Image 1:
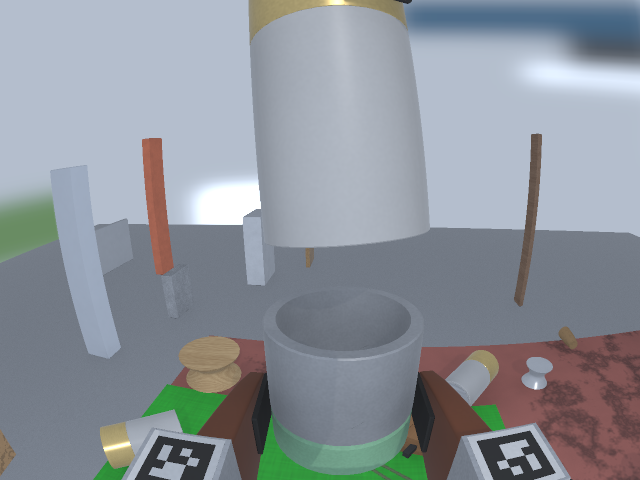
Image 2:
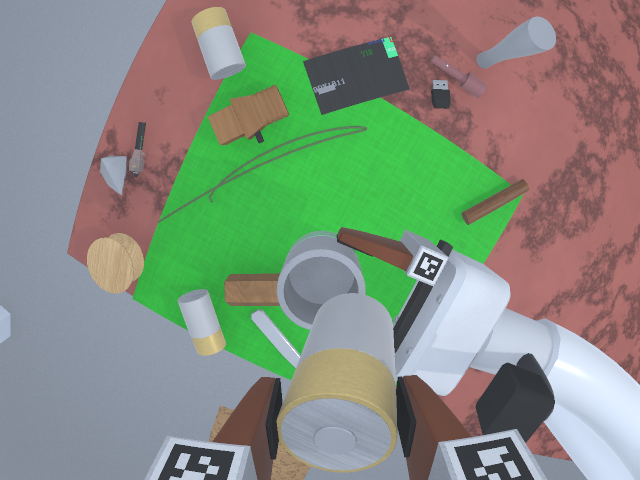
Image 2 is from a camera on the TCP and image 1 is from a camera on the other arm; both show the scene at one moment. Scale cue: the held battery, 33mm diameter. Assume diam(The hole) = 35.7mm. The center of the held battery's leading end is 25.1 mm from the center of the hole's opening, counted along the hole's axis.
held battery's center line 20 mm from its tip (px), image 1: [338, 135]
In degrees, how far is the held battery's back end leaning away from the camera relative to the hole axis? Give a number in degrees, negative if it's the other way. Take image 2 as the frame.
1
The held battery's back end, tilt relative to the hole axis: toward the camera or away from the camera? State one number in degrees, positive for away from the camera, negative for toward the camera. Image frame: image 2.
1
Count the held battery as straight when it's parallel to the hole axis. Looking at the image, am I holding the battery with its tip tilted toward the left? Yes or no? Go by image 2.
No
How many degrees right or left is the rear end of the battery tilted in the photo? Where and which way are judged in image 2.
8° left.
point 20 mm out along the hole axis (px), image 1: [344, 241]
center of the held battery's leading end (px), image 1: [347, 235]
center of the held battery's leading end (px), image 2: [353, 328]
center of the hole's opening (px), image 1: [343, 315]
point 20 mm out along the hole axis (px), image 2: [320, 310]
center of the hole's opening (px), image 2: [321, 292]
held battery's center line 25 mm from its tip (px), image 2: [347, 363]
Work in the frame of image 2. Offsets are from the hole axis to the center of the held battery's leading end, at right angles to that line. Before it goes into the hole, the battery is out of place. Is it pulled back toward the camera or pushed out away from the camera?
Pushed out
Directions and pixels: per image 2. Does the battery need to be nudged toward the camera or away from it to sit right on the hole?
Toward it
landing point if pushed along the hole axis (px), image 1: [345, 344]
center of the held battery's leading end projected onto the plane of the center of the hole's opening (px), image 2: [349, 303]
